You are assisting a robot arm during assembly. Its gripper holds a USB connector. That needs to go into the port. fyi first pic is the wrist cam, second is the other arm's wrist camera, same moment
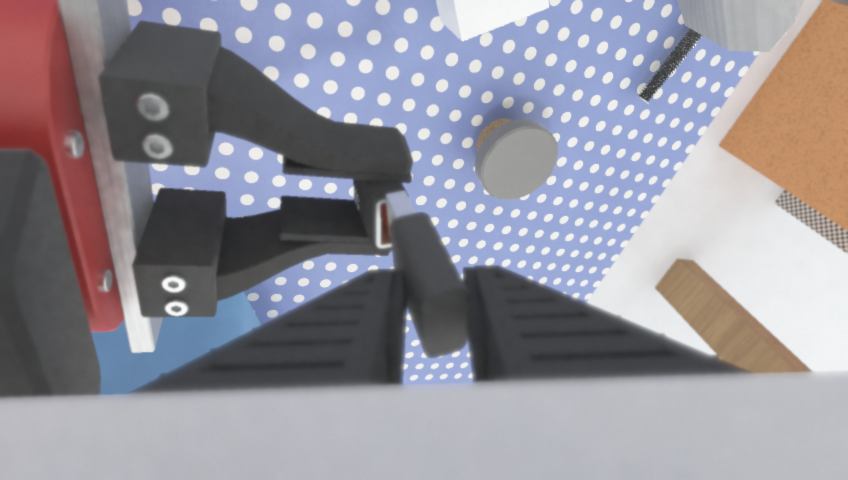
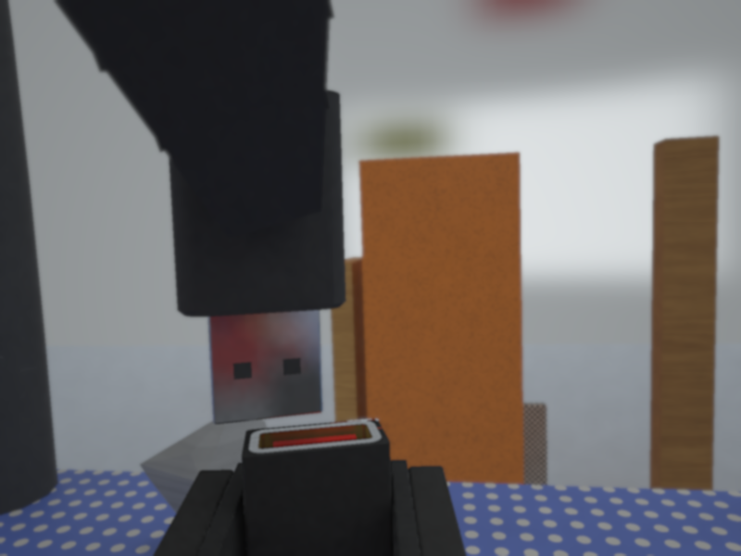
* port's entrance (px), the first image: [390, 223]
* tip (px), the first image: [396, 212]
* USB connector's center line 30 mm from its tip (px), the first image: [437, 305]
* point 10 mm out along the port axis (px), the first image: [402, 249]
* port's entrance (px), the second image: [315, 436]
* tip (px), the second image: [268, 412]
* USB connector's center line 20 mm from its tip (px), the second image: [260, 236]
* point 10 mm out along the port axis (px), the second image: [311, 349]
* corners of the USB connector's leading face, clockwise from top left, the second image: [214, 412], [317, 401], [323, 413], [212, 425]
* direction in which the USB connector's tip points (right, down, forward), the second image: [0.02, 1.00, 0.09]
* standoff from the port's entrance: 3.0 mm
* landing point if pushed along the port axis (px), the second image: [269, 438]
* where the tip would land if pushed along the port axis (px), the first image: [393, 205]

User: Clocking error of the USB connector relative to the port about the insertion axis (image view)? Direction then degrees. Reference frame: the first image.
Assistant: CCW 5 deg

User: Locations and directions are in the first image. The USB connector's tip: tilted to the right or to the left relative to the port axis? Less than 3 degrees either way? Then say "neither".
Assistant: neither

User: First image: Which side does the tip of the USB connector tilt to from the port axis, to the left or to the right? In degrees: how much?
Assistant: right, 1 degree

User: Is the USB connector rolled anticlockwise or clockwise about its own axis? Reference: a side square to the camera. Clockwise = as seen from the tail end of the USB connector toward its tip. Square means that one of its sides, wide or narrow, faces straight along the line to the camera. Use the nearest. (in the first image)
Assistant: clockwise

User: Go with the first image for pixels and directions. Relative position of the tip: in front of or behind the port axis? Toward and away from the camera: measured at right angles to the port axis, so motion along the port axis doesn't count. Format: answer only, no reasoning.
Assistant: in front

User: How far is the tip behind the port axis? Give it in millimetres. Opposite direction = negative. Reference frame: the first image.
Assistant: -4.6

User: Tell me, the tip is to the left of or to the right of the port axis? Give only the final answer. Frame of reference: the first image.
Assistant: right

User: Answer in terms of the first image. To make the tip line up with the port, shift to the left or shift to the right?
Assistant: left
